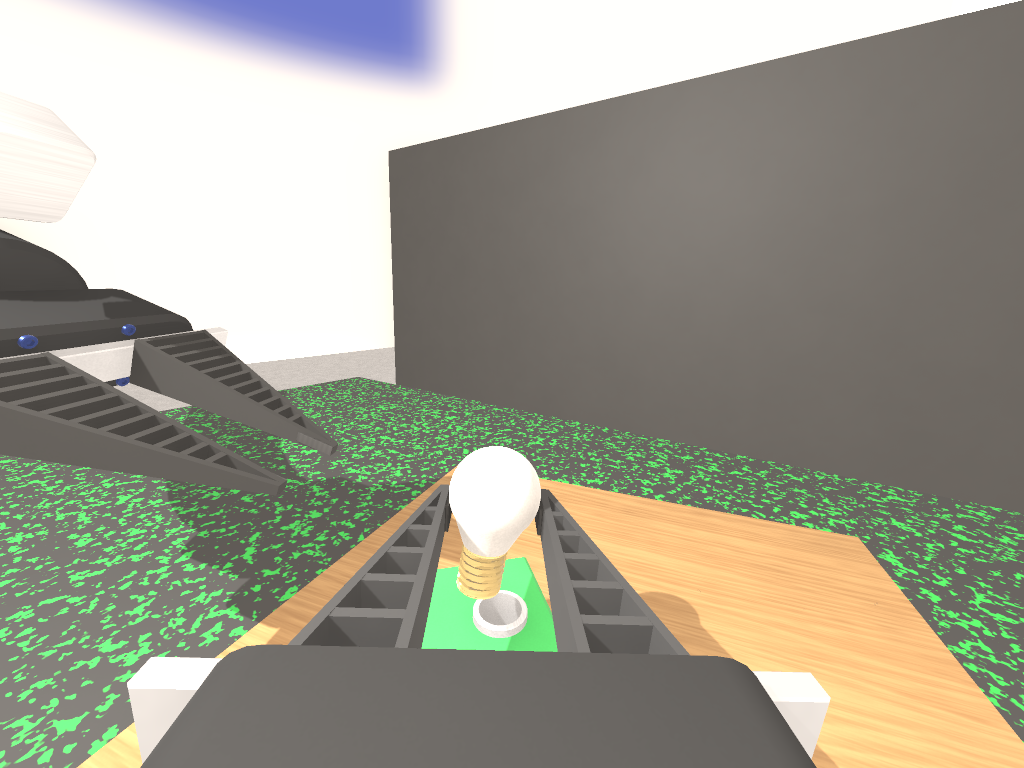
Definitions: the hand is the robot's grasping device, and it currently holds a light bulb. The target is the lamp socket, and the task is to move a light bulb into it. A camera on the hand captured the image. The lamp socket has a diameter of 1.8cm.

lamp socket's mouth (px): (500, 608)
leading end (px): (478, 585)
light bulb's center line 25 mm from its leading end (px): (489, 523)
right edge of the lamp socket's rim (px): (521, 608)
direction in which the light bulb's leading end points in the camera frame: [-0.18, 0.97, 0.14]
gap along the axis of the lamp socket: 21 mm
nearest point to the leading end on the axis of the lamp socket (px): (501, 562)
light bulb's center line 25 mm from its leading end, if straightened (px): (479, 524)
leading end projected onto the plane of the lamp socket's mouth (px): (477, 634)

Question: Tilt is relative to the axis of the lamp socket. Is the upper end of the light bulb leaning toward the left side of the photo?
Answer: No

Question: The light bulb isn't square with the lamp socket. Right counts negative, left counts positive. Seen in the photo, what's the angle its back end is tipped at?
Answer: -8.6°

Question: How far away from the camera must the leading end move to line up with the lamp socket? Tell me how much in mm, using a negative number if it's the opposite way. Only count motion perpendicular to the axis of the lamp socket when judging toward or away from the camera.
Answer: 13

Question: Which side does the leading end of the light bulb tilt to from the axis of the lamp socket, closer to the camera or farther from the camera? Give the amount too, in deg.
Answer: 3.8° closer

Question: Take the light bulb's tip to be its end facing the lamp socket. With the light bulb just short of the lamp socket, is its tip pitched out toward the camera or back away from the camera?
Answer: Out toward the camera
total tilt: 9.4°
